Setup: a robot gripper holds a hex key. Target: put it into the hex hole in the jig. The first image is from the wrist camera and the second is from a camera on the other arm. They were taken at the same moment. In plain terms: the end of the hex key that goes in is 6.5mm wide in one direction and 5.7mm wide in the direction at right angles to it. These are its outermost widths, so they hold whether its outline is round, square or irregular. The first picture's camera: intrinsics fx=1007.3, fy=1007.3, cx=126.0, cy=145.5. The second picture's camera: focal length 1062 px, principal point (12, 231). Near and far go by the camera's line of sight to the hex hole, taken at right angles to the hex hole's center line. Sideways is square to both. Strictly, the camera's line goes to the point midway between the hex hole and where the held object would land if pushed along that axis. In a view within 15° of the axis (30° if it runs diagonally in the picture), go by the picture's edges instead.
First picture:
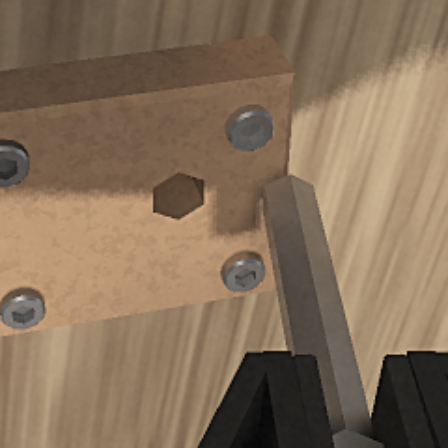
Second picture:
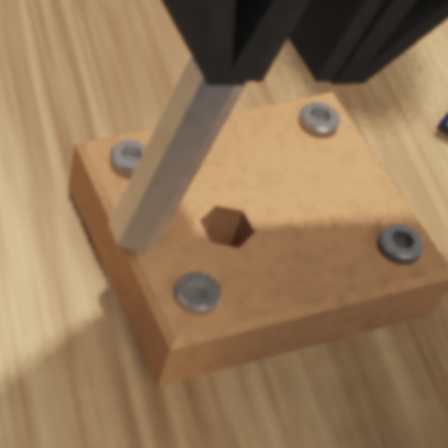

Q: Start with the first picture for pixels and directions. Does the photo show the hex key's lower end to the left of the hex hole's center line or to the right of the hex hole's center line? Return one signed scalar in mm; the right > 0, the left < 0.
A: 11

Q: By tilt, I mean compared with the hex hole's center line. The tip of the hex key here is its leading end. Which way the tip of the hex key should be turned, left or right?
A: It should be turned to the left.

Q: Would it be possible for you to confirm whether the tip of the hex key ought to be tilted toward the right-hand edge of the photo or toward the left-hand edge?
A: It ought to be tilted toward the left-hand edge.

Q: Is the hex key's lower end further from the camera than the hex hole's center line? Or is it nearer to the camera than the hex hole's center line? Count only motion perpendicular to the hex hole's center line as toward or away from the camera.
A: further

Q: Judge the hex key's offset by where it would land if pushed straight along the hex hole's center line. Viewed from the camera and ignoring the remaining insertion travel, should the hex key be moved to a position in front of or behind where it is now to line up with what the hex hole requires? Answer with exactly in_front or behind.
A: in_front
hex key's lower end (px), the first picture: (287, 194)
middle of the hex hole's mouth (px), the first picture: (178, 196)
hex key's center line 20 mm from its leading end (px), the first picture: (312, 317)
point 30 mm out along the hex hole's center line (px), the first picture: (258, 392)
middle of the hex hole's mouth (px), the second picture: (227, 226)
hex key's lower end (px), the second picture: (132, 234)
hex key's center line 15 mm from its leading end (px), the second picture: (177, 148)
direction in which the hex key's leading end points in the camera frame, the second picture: [-0.25, 0.64, 0.73]
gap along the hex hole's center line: 2 mm
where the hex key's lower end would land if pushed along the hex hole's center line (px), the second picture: (130, 242)
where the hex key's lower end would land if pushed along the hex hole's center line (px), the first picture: (282, 186)
